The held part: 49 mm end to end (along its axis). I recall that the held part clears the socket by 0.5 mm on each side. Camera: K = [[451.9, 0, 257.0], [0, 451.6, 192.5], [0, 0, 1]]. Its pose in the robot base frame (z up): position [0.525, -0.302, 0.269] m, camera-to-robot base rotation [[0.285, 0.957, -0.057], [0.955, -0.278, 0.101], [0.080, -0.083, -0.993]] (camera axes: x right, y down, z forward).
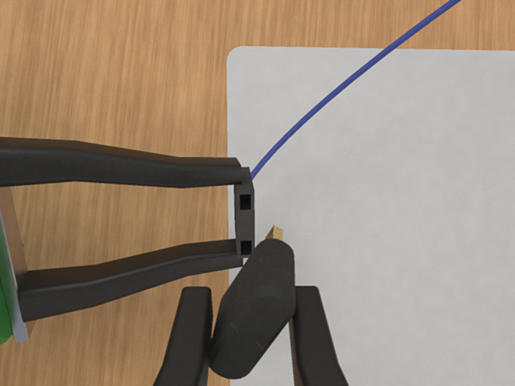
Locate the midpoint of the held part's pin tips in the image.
(259, 255)
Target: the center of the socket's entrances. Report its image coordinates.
(245, 225)
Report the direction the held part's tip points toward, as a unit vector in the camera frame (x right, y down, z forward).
[0.06, -0.37, 0.93]
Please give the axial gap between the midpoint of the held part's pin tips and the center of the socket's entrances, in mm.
27 mm
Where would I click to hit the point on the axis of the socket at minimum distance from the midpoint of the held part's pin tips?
(249, 254)
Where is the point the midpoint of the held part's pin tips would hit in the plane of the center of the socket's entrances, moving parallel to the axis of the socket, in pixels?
(254, 225)
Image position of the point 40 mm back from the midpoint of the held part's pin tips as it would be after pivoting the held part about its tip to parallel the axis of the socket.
(271, 317)
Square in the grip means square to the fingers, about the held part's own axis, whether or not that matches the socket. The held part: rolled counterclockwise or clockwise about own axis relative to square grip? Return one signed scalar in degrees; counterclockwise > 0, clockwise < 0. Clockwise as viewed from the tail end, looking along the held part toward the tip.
-30
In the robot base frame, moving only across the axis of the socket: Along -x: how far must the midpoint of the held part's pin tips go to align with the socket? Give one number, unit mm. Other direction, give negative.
+1
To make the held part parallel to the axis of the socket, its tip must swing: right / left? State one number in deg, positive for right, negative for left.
-8
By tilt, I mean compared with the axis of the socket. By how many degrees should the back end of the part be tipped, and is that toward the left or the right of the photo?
8°, toward the right.
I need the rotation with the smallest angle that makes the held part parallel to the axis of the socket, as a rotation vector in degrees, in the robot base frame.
[-8, 1, 4]
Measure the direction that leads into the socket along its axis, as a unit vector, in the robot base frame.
[-0.41, 0.11, -0.91]
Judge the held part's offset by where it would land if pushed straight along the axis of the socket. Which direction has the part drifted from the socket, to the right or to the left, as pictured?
It has drifted to the right.
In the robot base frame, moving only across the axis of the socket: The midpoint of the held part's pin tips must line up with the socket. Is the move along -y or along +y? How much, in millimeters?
-y, 3 mm
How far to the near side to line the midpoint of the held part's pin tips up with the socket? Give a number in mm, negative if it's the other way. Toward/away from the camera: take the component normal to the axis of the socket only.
+1
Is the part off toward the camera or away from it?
away
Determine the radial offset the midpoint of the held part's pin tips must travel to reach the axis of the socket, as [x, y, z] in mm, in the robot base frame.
[-1.2, -3.5, 0.1]
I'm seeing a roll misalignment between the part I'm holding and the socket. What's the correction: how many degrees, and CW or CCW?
30° CCW
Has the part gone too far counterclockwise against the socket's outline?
No
